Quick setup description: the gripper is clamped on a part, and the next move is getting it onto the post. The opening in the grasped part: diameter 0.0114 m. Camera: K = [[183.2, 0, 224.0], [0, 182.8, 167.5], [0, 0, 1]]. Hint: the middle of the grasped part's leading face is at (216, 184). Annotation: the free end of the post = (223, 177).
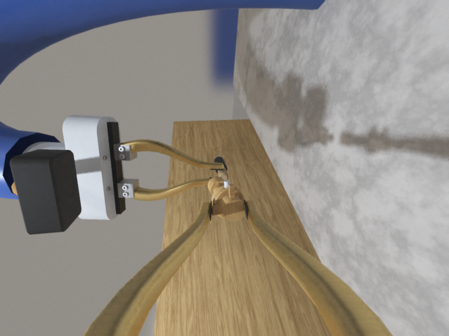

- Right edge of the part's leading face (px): (224, 182)
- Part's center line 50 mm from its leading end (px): (231, 206)
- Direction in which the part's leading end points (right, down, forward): [-0.26, -0.23, 0.94]
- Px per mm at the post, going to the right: 0.9
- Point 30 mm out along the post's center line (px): (226, 187)
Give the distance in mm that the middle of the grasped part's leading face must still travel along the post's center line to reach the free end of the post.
Can't tell exactly from this far: probably 9 to 30 mm. A closer look would settle it.
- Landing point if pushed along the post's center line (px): (215, 178)
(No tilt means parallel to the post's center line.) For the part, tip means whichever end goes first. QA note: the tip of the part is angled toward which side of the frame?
Left
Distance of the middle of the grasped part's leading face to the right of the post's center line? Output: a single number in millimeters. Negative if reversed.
-9.2
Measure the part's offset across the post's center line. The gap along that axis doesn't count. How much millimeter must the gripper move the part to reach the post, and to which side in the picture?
9.2 mm to the right
